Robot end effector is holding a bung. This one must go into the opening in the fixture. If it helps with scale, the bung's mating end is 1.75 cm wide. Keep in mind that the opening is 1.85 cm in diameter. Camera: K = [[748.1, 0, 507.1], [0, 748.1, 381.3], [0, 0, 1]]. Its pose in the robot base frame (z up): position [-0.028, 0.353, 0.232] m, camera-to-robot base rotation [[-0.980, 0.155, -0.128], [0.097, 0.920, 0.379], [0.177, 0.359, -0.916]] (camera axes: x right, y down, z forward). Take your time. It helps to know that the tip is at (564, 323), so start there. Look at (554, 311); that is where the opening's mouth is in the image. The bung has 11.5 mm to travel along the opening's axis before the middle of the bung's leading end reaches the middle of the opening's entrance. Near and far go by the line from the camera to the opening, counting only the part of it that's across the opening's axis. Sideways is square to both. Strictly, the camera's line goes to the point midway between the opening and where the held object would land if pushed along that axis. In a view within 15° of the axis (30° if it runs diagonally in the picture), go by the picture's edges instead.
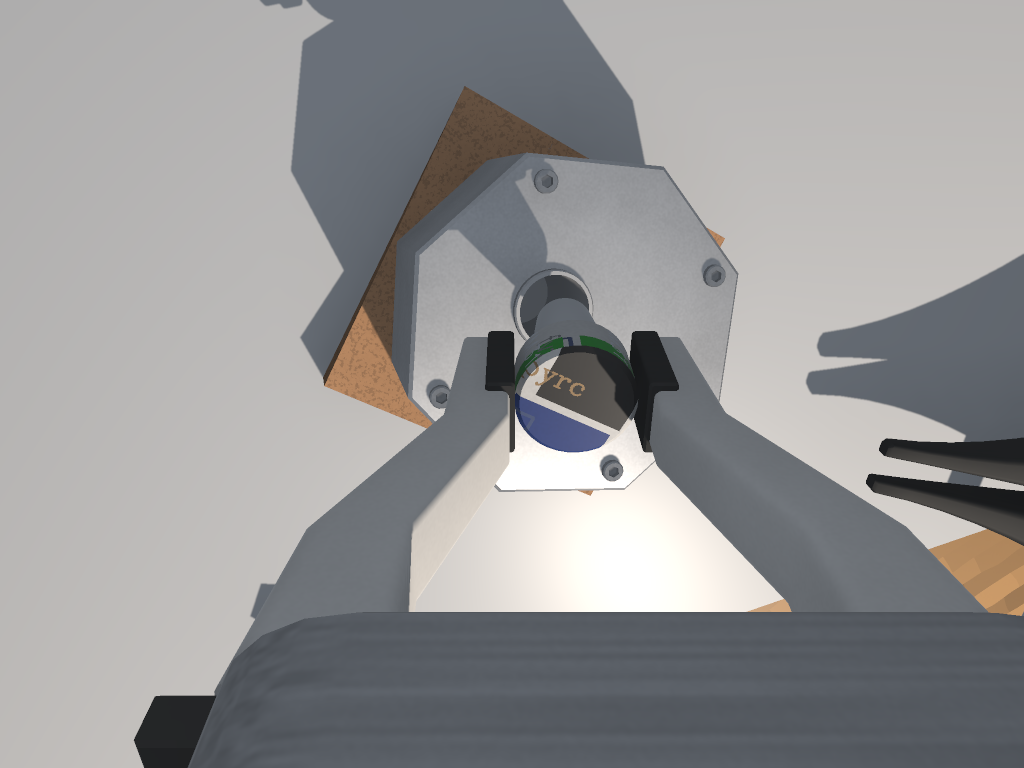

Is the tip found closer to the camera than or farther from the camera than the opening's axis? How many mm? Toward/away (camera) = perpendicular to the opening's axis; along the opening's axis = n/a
closer, 0.6 mm
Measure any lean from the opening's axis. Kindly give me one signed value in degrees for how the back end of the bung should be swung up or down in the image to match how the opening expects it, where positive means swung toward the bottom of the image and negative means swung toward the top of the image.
-19°
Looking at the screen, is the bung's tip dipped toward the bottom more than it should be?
No
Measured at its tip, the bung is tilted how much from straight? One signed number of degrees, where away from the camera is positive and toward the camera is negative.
+5°
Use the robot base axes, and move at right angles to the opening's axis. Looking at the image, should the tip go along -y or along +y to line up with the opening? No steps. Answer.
-y
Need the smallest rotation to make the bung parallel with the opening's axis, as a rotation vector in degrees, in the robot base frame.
[13, -15, -1]
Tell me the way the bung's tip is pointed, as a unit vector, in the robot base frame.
[-0.19, -0.11, -0.98]
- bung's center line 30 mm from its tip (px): (573, 384)
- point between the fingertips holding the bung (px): (571, 363)
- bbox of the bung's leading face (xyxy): [536, 298, 591, 348]
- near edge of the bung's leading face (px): (540, 310)
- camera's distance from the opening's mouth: 19.1 cm
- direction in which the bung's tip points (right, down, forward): [0.00, -0.48, 0.88]
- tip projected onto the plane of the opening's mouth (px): (549, 316)
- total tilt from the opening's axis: 20°
